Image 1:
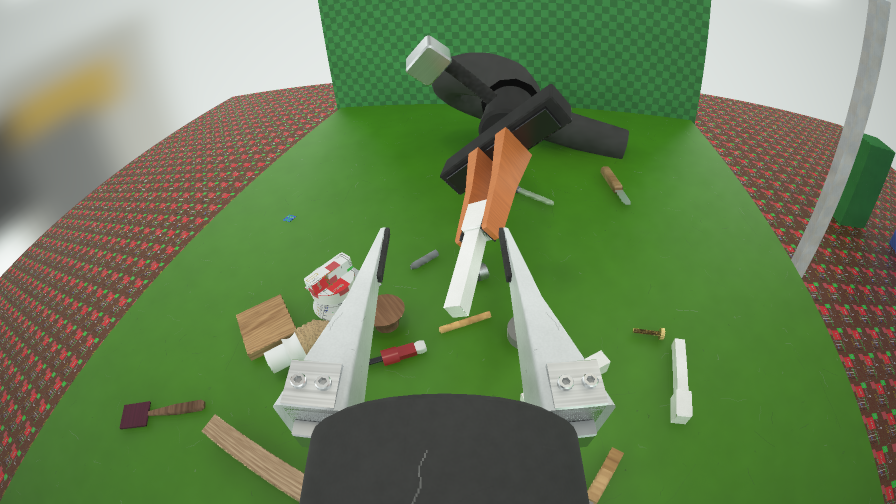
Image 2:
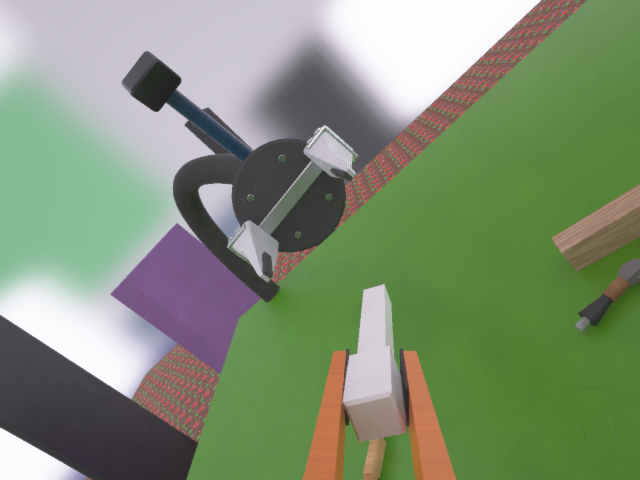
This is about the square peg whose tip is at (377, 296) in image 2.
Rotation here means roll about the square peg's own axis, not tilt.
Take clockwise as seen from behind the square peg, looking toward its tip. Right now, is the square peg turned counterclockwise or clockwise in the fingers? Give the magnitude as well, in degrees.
counterclockwise, 17°
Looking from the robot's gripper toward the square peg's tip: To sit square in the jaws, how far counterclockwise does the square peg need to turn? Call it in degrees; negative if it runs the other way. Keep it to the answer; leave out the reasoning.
-17
